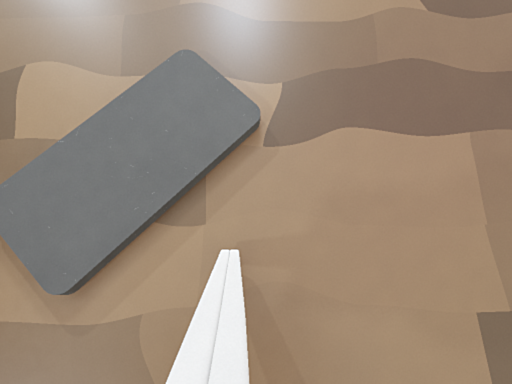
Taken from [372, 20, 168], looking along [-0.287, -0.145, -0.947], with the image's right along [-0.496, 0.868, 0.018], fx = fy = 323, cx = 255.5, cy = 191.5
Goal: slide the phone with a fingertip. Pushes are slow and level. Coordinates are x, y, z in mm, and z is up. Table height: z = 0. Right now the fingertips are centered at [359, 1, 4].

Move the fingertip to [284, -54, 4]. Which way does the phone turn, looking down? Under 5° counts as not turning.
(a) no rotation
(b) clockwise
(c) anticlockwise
c
